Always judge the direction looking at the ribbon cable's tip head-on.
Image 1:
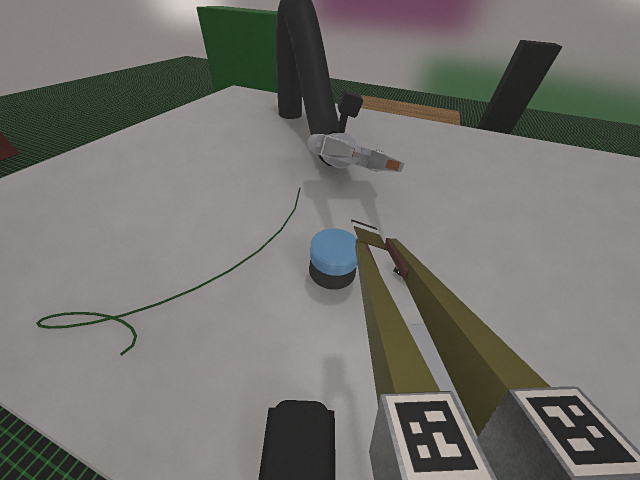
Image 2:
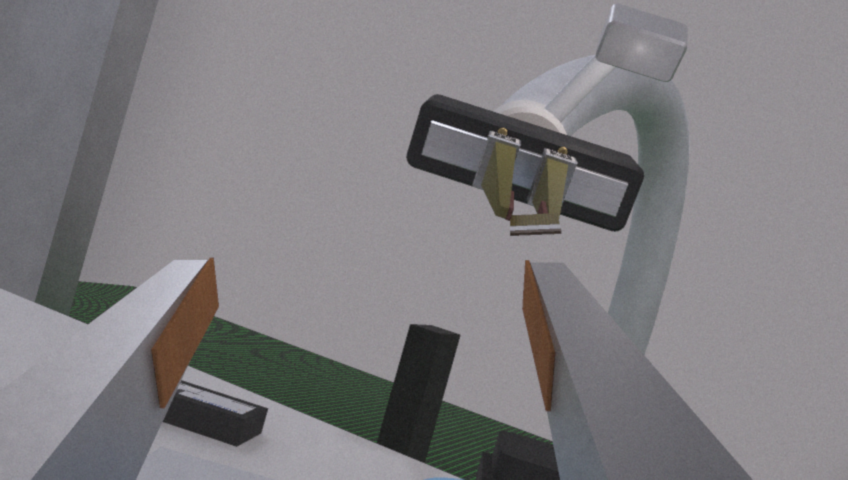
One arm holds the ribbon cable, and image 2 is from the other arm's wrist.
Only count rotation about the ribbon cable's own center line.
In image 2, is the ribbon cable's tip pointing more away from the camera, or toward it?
Toward

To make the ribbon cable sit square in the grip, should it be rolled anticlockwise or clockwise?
Clockwise

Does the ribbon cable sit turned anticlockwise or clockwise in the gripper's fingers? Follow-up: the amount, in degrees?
Anticlockwise, 21 deg
